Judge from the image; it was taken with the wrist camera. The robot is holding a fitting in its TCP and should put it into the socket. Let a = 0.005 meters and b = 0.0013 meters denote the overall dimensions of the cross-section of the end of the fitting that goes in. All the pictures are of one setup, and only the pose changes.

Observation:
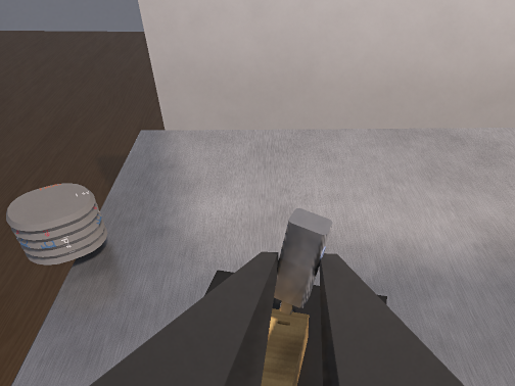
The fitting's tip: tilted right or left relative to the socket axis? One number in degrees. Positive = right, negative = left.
-11

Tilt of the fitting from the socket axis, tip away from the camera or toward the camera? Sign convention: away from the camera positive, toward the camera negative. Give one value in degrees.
0

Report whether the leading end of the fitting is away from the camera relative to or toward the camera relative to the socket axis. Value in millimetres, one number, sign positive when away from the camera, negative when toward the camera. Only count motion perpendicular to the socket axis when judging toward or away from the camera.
1.4

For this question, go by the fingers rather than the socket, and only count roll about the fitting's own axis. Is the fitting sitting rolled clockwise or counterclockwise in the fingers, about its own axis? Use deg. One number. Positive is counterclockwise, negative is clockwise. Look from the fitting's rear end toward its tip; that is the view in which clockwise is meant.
-17
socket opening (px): [284, 323]
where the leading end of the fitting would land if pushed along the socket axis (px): [285, 320]

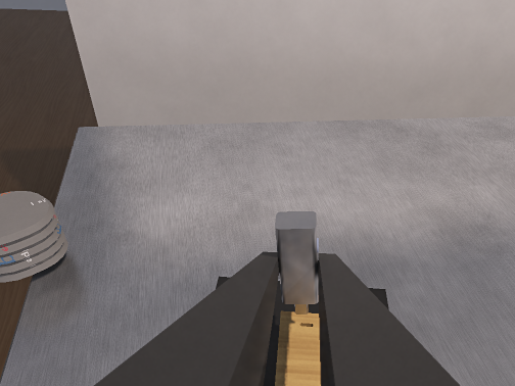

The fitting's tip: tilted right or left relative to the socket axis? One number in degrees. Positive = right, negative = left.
7

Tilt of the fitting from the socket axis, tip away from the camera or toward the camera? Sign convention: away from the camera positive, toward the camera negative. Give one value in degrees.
-1

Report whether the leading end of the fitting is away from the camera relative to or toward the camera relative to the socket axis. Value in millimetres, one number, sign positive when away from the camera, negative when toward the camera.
-2.4

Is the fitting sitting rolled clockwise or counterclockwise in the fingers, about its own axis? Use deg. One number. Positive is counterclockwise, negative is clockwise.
0
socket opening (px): [306, 324]
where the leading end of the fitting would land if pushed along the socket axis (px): [299, 328]

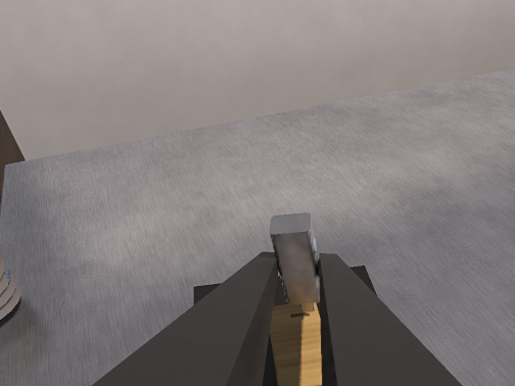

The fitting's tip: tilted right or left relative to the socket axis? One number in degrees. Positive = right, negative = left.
8

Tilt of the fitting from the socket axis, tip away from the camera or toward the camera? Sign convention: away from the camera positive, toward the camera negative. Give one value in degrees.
1

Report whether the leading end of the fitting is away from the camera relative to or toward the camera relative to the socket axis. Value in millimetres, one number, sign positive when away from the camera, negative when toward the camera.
-0.5

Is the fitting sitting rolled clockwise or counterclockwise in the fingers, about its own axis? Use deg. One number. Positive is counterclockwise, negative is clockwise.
0
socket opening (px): [296, 315]
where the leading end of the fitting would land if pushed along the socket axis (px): [308, 316]

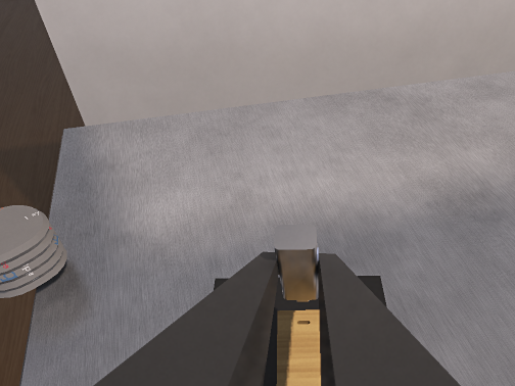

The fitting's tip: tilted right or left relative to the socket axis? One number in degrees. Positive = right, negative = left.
3

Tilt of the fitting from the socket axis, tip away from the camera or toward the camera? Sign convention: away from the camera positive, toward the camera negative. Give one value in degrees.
11

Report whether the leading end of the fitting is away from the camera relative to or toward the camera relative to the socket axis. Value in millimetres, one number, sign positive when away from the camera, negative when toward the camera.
2.3

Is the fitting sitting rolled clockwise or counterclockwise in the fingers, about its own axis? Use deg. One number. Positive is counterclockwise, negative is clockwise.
0
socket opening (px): [303, 322]
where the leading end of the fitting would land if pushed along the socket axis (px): [302, 317]

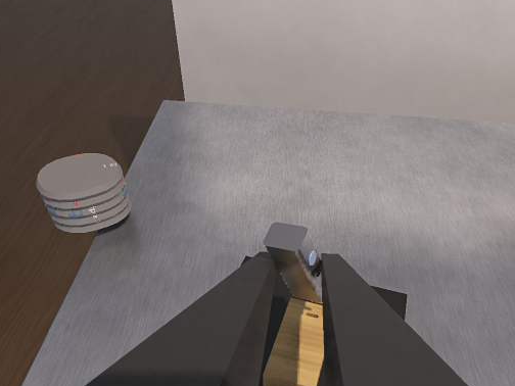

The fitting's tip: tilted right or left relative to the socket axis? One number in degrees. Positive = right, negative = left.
17

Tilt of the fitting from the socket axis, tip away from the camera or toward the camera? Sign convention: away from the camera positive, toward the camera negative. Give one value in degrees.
13

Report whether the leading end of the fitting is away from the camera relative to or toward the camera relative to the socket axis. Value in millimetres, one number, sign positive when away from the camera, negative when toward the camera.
-0.1

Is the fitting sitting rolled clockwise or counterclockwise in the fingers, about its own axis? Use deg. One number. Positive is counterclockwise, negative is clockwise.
-20
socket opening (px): [311, 315]
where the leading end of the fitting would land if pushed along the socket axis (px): [314, 315]

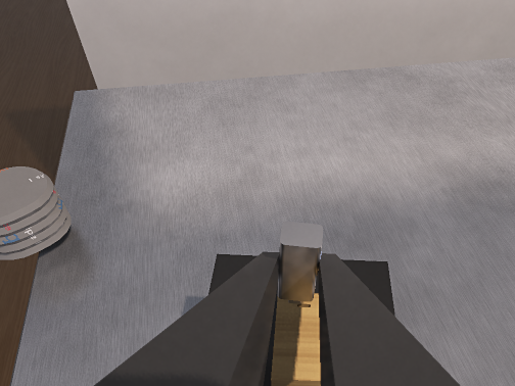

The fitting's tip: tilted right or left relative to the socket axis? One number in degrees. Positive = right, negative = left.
-2

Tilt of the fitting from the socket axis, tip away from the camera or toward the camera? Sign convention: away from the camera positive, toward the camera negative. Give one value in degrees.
6

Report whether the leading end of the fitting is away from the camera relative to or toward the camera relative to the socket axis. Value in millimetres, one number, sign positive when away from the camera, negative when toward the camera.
0.0

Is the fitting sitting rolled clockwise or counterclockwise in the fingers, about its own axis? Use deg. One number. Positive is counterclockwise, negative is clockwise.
-3
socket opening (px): [304, 305]
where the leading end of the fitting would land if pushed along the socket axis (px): [294, 305]

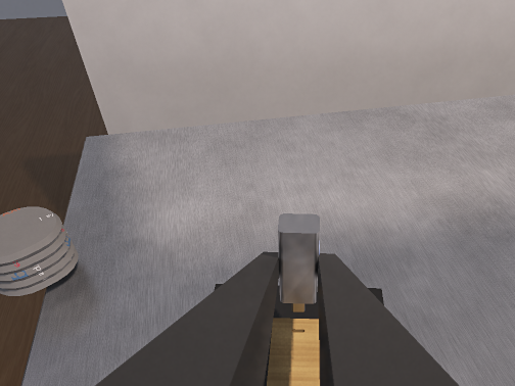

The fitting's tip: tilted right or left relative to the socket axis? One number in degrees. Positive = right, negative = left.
0

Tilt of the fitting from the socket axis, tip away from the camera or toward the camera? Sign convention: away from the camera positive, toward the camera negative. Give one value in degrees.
0

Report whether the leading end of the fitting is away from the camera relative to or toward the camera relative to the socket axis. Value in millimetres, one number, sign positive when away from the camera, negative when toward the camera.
0.0

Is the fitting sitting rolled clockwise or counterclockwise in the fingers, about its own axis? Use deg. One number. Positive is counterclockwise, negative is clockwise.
0
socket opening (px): [298, 330]
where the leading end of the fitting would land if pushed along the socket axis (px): [298, 330]
